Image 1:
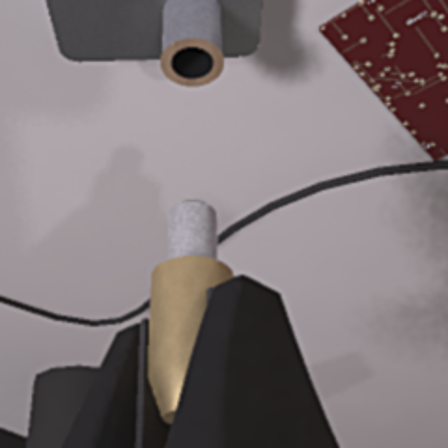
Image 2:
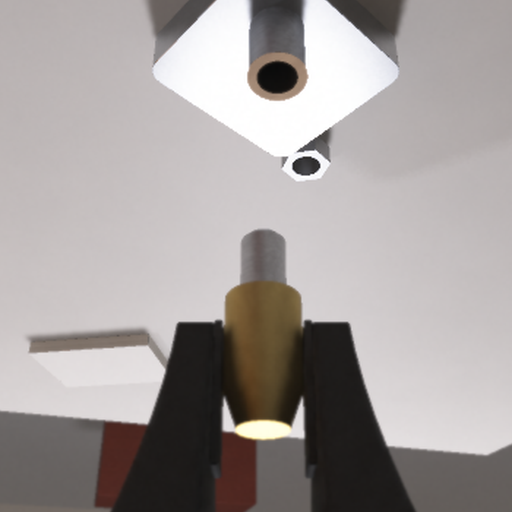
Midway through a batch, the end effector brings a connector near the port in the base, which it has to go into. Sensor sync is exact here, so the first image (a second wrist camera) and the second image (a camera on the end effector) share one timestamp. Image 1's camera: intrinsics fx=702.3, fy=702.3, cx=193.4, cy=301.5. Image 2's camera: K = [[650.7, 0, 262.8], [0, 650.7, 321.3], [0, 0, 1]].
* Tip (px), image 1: x=192, y=209
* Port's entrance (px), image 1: x=192, y=63
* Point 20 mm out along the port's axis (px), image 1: x=192, y=136
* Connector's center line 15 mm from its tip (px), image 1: x=192, y=282
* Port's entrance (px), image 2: x=277, y=77
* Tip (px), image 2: x=263, y=237
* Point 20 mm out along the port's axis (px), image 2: x=278, y=147
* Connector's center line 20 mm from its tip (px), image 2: x=263, y=329
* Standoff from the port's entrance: 0.040 m
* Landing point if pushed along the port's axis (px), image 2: x=263, y=88
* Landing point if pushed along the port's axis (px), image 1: x=192, y=47

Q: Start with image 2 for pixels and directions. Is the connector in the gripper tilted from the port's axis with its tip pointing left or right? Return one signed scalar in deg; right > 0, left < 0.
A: 0.0

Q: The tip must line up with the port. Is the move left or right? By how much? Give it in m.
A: 0.003 m right

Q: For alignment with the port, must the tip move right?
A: Yes

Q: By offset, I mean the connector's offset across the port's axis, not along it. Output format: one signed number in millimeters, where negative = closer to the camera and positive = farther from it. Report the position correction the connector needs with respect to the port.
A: -3

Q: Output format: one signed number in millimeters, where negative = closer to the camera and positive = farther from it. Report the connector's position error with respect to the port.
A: 3
